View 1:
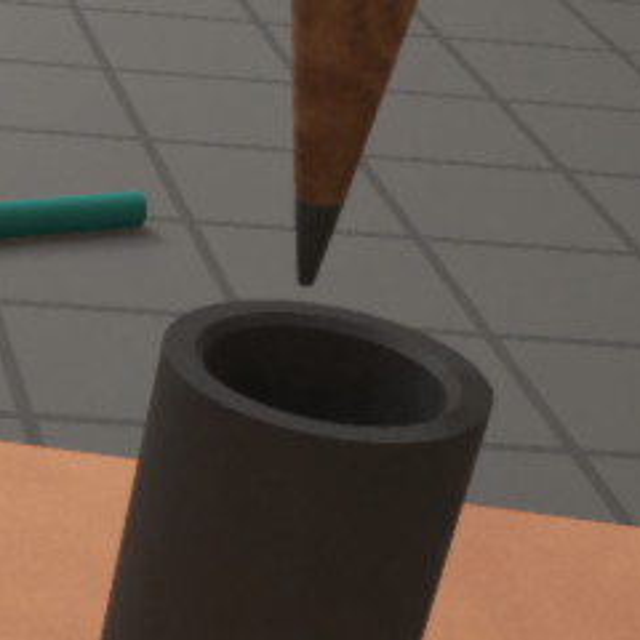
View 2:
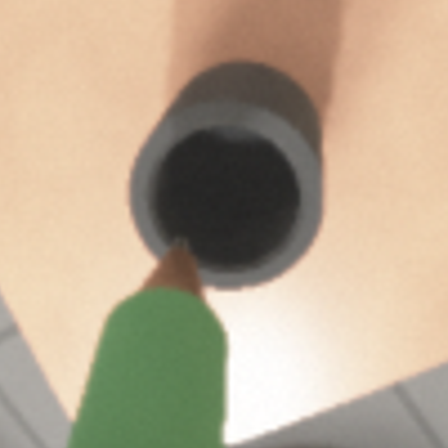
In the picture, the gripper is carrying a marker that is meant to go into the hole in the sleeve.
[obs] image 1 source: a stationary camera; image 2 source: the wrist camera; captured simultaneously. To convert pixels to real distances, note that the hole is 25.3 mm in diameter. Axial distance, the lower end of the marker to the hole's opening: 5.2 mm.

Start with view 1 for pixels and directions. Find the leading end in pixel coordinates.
(305, 283)

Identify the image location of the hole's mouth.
(327, 367)

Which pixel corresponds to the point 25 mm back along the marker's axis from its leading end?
(345, 46)

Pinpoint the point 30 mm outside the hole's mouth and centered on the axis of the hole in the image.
(400, 79)

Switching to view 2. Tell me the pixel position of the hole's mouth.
(225, 198)

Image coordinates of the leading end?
(182, 240)

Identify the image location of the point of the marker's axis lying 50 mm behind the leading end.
(157, 390)

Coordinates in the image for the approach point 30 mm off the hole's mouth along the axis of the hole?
(209, 257)

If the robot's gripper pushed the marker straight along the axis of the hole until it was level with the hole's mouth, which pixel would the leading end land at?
(185, 231)

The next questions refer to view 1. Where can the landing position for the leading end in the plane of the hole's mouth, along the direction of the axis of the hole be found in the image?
(294, 329)

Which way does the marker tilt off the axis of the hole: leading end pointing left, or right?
Right

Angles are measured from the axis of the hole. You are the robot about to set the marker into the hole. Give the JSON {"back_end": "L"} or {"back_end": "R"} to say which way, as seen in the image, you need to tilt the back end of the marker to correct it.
{"back_end": "R"}

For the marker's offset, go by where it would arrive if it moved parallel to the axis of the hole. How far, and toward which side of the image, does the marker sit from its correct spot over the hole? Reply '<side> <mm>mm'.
left 4.2mm

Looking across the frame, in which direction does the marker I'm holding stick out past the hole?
To the left.

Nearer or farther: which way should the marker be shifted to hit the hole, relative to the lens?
Nearer

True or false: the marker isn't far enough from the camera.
False

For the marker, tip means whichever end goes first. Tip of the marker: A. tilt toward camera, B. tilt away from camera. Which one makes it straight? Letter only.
A

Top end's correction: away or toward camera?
away
